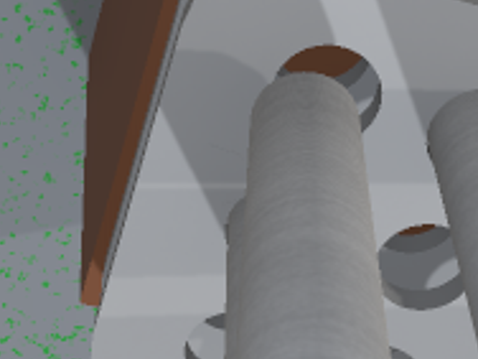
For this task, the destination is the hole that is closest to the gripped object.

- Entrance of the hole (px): (326, 96)
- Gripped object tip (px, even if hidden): (304, 118)
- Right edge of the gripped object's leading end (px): (345, 114)
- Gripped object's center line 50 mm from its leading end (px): (311, 315)
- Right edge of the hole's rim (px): (381, 90)
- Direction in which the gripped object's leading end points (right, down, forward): [-0.02, -0.44, 0.90]
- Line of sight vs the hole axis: 26.6°
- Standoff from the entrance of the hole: 4.2 mm
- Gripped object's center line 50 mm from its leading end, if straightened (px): (323, 349)
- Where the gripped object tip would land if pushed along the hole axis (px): (303, 103)
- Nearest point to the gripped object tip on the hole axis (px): (327, 110)
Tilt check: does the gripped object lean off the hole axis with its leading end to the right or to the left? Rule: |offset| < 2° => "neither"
neither
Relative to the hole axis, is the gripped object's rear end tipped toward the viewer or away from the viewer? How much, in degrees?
Toward, 4.9°
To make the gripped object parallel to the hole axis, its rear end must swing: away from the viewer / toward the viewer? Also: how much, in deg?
Away, 4.9°
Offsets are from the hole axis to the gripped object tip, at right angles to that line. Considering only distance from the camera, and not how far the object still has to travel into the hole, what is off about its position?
It is too far from the camera
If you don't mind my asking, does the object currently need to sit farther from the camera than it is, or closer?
closer
